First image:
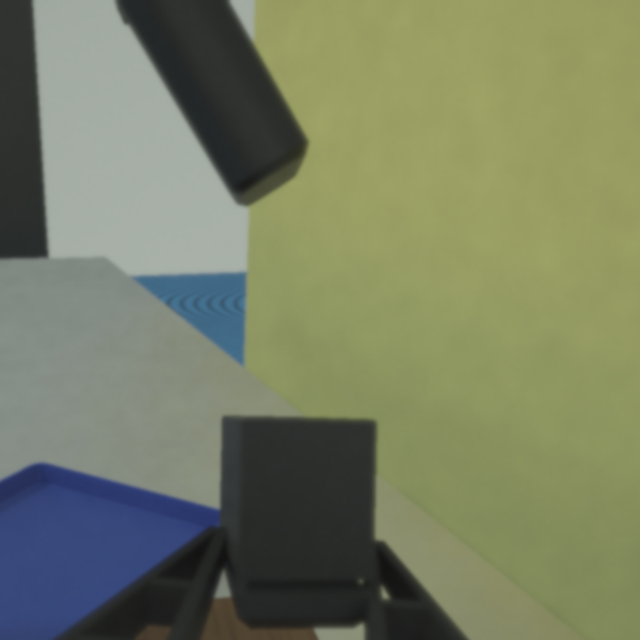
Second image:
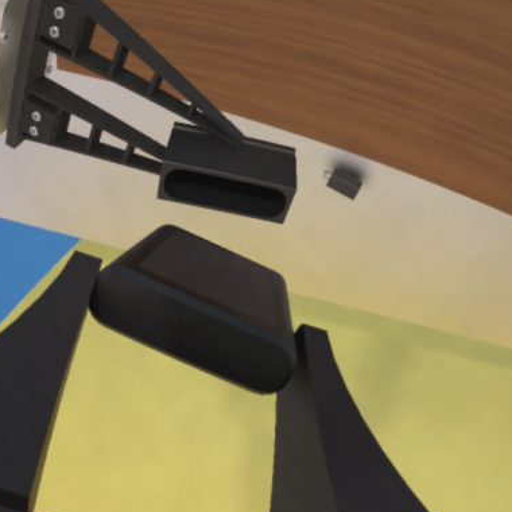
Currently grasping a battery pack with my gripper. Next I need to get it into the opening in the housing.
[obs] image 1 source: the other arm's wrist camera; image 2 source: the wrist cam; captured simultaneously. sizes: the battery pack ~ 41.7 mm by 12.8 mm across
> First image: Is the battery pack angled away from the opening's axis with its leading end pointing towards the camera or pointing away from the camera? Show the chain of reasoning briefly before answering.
If it were straight, the battery pack would be seen about 107° from end-on
It's seen about 93° from end-on
Its tail end leans 107 - 93 = 14° towards the camera, so its leading end points away from the camera
Answer: away

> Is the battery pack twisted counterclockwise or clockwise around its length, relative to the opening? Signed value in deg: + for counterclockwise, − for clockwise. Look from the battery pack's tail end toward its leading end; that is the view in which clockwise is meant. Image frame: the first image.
-10

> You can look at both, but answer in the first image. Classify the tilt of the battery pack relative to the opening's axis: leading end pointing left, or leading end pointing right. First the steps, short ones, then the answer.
Leading end at [272, 184]
20 mm back along its center line: [203, 67]
If it were straight, that would be at [275, 57]
The difference has a component of 69.6 px left
At about 6.49 px/mm, that's 69.6 / 6.49 = 10.7 mm
Its tail end leans asin(10.7 / 20) = 32° that way, so its leading end points right
Answer: right

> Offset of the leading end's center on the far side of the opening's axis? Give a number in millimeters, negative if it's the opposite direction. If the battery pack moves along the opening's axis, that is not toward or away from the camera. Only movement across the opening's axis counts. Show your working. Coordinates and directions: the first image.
The first image: leading end at [272, 184], opening at [285, 416]
The second image: leading end at [217, 267], opening at [225, 194]
Let g be the gap along the axis, d the offset away from the first image's camera, and s the offset to the right in the first image
s ≈ -2.8 mm
In the first image it looks 36.3 mm out along the axis: 1.0 g = 36.3
In the second image it looks 0.4 mm across the axis (right is positive): 0.97 d - 0.23 s = 0.4
Solving: g = 36.3 mm, d = -0.3 mm
Answer: -0.3

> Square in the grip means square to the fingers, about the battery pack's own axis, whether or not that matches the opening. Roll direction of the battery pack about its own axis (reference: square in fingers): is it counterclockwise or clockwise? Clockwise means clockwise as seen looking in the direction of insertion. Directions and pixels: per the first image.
clockwise
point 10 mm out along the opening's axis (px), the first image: [286, 352]
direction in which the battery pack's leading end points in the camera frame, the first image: [0.52, 0.83, 0.19]
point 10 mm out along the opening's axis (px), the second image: [222, 213]
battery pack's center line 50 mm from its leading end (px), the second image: [193, 326]
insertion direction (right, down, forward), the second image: [0.03, -0.76, 0.65]
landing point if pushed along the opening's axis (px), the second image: [227, 188]
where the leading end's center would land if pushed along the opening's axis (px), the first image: [267, 416]

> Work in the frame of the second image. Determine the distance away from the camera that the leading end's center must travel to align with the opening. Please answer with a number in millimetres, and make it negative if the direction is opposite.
2.8

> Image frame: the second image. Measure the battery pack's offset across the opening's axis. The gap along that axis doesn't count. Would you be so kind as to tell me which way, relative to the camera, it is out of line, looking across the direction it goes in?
Toward the camera
